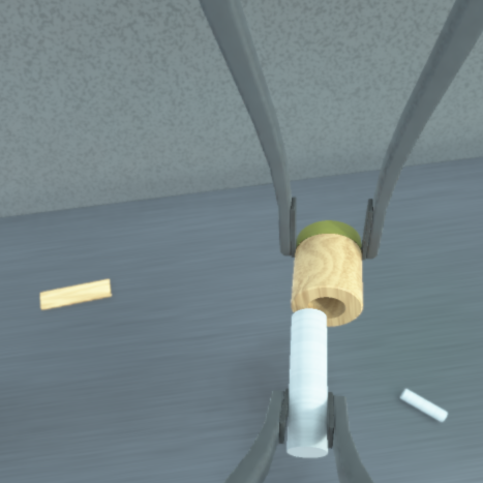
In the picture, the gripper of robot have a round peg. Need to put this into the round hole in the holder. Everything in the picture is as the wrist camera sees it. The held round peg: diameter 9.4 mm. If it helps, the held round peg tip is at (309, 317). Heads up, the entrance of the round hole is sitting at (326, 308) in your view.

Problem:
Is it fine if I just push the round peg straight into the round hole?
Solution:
No. Tilt the round peg's tail end 2° nearer to the camera, pivoting on its tip. Shift the round peg 5 mm to the right. Then slide it straight in.

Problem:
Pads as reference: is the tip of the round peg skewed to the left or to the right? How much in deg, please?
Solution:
3° left

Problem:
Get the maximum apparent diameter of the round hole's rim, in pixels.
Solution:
38

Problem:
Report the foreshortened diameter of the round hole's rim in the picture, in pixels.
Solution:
22

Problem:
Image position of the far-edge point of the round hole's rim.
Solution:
(325, 318)

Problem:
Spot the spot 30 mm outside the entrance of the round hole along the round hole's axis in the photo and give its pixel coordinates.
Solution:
(323, 411)

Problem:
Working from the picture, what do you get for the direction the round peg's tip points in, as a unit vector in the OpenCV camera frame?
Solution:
[0.07, -0.85, 0.52]

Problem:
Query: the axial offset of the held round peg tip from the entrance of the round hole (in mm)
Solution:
3

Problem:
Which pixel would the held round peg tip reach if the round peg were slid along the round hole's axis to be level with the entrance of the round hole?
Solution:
(309, 307)
